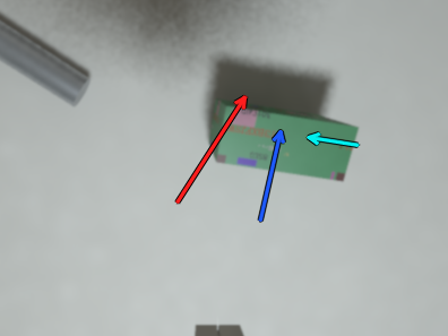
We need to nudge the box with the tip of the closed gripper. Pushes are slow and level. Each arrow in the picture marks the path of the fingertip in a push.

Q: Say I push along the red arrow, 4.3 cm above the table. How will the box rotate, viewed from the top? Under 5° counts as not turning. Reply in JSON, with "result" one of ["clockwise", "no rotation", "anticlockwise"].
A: {"result": "clockwise"}
